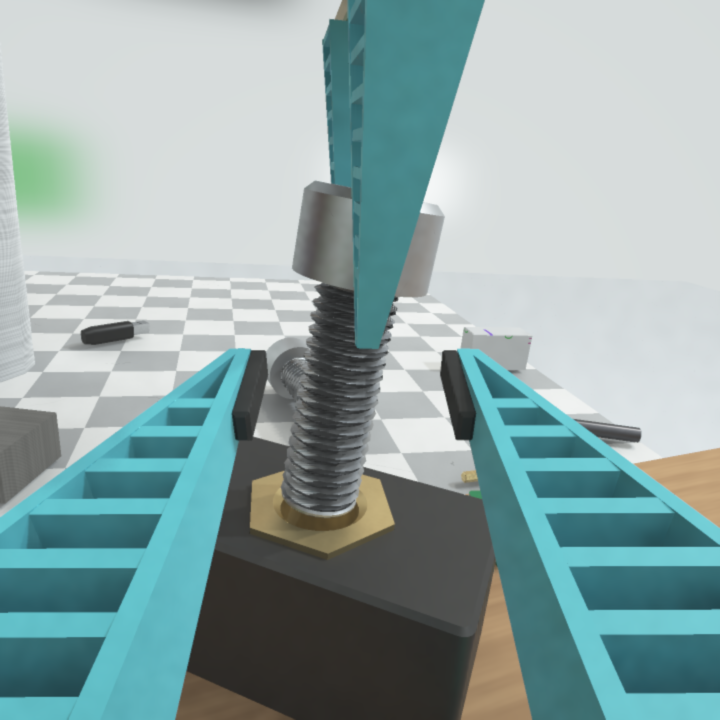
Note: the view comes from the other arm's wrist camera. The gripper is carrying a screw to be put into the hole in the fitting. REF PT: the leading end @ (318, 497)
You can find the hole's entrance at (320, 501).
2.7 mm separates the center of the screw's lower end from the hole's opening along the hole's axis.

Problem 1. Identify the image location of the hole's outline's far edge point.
(321, 480)
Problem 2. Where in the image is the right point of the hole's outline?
(359, 503)
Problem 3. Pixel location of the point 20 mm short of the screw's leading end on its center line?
(332, 426)
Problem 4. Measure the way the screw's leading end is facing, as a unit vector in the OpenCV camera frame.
[-0.19, 0.94, 0.29]
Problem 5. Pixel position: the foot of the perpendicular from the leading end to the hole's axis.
(321, 492)
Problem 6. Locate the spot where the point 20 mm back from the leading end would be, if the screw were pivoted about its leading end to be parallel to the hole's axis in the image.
(323, 426)
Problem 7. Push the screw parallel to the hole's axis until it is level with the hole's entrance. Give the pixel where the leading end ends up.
(317, 506)
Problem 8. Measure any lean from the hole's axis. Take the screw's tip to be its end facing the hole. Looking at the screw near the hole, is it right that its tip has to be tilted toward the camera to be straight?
No
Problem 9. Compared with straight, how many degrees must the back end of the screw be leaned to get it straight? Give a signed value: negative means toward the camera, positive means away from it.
-2°
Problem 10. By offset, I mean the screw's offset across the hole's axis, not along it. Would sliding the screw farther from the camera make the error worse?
No
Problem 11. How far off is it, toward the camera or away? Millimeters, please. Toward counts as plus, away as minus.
+2 mm
